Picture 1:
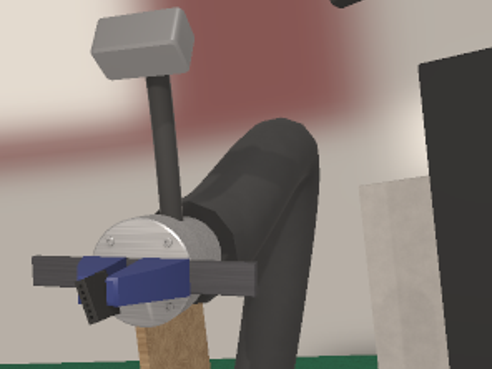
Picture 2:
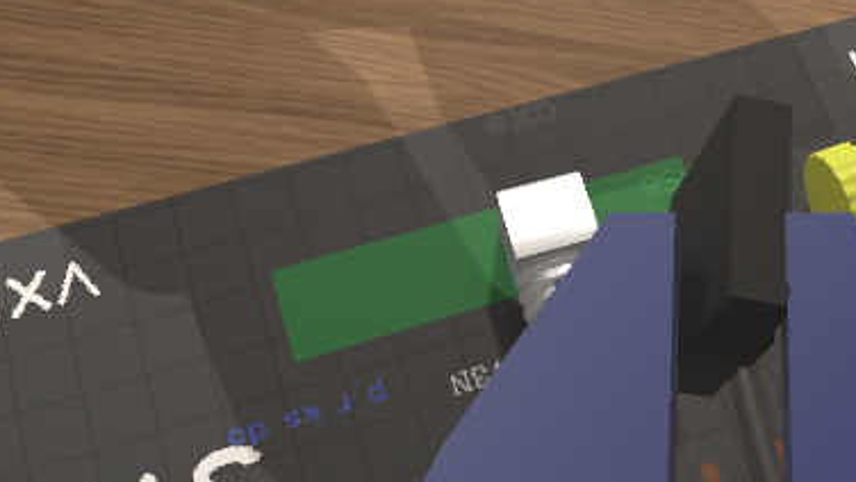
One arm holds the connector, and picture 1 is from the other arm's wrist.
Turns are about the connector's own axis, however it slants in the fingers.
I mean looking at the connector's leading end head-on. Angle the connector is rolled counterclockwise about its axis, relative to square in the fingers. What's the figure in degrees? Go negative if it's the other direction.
19
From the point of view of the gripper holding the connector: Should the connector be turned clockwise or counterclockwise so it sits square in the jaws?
counterclockwise
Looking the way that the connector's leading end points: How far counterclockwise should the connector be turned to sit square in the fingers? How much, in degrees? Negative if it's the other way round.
19
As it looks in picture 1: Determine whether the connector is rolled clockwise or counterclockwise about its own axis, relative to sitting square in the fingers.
counterclockwise
